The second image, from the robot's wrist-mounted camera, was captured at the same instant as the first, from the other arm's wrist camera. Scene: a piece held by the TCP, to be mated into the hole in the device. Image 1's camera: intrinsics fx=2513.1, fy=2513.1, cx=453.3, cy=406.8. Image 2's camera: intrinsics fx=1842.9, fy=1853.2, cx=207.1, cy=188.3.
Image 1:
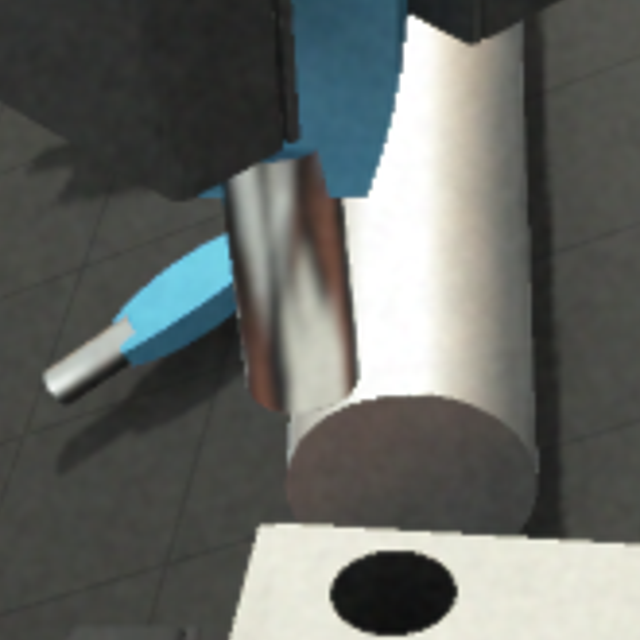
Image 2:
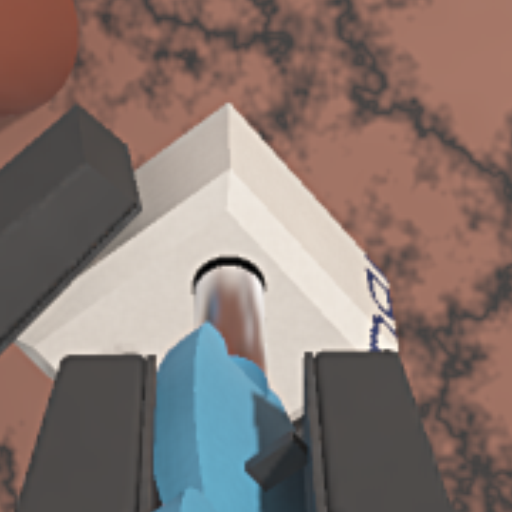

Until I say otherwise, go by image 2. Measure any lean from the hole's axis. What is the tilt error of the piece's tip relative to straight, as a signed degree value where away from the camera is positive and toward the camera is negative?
+3°
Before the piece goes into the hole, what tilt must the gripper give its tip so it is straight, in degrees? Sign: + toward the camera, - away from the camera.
+3°
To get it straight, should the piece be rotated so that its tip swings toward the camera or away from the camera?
Toward the camera
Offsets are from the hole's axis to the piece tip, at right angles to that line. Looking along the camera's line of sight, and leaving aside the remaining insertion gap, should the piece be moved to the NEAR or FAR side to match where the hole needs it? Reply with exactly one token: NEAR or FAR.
FAR
